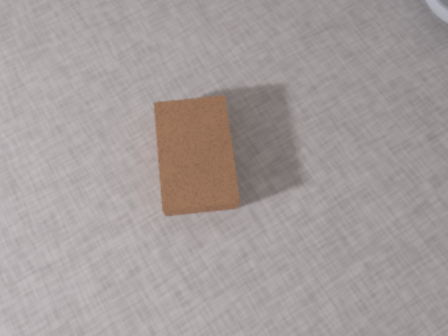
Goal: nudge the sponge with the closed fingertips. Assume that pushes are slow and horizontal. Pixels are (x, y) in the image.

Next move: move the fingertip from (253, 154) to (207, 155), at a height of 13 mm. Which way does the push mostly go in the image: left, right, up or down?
left

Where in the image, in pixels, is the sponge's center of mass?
(195, 155)

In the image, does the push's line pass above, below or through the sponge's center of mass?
Through it

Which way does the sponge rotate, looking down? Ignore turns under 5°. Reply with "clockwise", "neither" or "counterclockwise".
neither
